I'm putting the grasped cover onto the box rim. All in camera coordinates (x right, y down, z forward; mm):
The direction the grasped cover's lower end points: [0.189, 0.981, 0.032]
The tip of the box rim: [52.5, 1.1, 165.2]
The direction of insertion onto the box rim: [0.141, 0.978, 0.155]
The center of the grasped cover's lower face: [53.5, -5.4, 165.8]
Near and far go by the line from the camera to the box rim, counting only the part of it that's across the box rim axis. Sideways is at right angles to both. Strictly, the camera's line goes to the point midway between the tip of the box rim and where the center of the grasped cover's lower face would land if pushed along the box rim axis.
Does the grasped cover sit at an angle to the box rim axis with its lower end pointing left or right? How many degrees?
right, 5°

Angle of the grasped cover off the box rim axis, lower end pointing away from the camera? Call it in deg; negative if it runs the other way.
-6

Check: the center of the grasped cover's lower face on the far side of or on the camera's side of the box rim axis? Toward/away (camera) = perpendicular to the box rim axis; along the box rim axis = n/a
far side

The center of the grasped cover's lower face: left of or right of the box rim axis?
right
